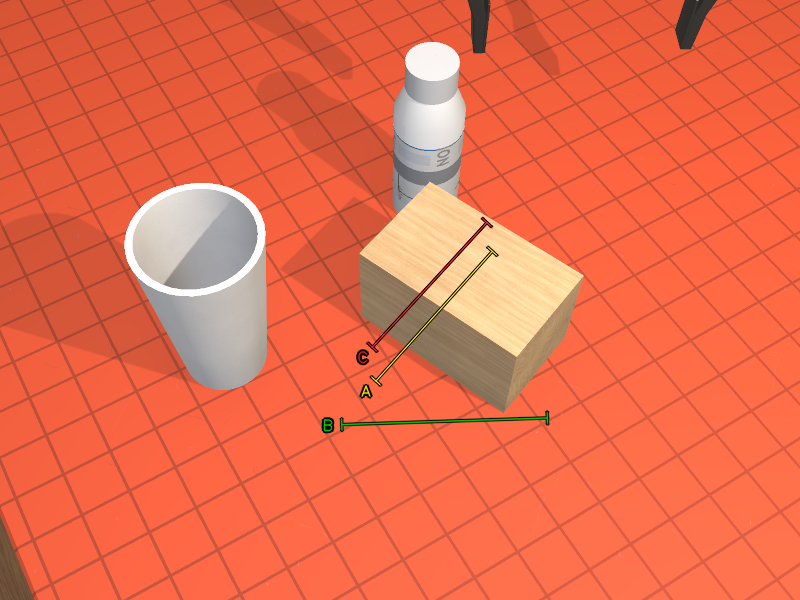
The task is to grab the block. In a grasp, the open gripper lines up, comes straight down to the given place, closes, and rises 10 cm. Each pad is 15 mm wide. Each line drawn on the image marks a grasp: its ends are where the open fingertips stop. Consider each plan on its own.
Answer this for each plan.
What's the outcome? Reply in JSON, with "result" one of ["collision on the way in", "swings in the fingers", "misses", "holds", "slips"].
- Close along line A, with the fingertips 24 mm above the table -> {"result": "holds"}
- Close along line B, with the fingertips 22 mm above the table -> {"result": "misses"}
